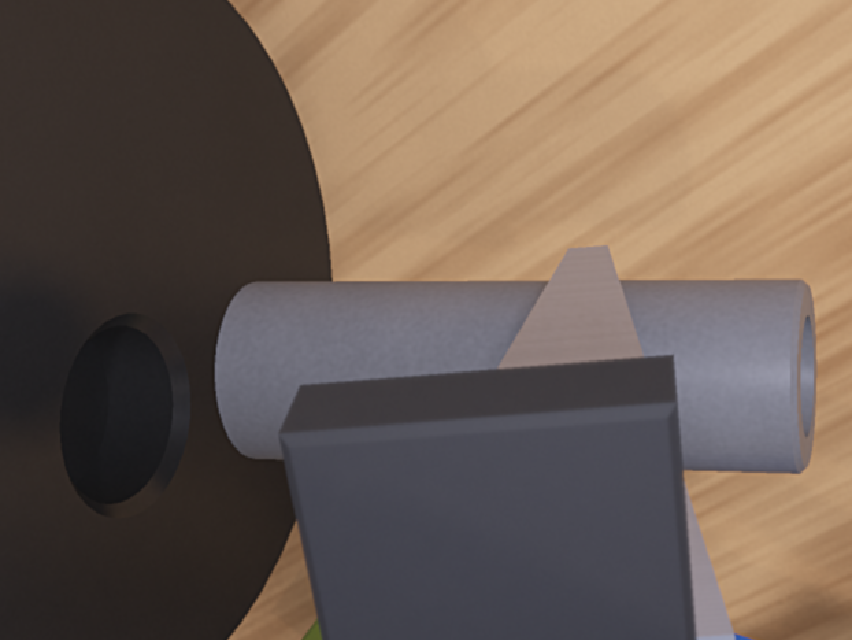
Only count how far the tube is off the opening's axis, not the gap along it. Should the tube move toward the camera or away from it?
toward
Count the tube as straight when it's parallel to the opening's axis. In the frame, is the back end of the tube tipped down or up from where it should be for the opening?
up
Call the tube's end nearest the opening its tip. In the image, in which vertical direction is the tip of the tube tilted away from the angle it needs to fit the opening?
Down
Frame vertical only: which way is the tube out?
Toward the top
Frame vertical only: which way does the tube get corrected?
Toward the bottom
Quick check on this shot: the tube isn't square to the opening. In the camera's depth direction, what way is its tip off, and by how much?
Toward the camera, 5°
